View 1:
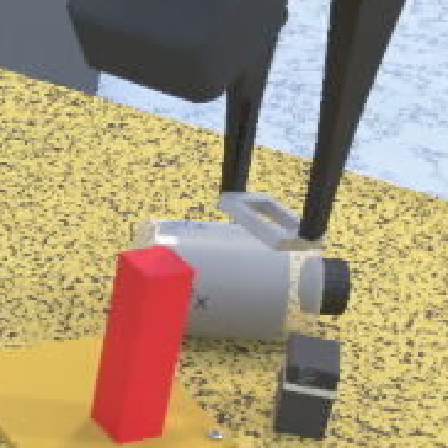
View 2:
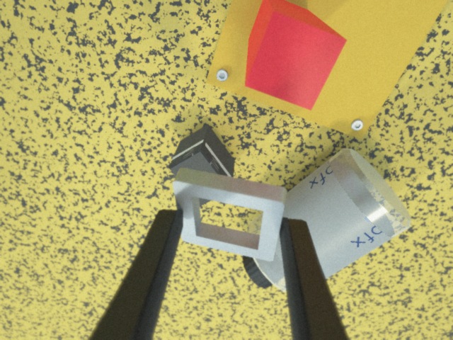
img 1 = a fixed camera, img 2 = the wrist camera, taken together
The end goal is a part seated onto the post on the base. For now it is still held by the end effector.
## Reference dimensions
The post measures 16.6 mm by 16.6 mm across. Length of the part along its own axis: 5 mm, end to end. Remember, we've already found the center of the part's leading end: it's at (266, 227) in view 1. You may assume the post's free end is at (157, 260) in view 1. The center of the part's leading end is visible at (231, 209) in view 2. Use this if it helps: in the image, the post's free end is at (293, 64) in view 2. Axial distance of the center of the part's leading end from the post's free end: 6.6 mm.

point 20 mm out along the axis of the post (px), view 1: (168, 202)

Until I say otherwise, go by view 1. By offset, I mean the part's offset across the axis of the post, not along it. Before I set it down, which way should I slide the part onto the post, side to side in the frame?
Left

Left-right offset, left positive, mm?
-29.8 mm
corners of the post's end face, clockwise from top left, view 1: (119, 251), (165, 244), (195, 270), (148, 277)
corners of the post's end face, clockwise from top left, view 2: (273, 10), (347, 40), (311, 110), (244, 86)

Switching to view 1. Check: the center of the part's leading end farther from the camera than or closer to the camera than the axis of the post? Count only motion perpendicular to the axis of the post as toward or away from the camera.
farther

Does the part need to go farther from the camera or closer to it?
Closer to the camera, by 23.1 mm.

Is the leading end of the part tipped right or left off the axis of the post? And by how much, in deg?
left, 17°

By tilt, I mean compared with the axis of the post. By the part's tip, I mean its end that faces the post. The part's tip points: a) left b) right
a
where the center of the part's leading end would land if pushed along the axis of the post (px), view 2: (232, 195)

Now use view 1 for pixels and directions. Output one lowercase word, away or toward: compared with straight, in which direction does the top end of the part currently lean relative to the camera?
away

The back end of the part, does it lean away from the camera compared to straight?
Yes
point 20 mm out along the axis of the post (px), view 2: (305, 92)
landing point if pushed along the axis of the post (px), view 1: (262, 246)

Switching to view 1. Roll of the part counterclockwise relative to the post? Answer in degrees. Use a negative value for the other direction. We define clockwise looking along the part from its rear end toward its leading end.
16
